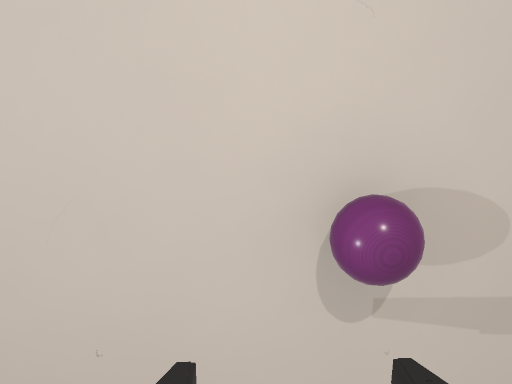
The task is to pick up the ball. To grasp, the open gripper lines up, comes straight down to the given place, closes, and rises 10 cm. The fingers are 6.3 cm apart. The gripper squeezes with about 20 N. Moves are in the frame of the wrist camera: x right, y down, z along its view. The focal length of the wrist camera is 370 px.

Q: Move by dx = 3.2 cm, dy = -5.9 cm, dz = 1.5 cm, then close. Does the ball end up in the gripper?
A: No
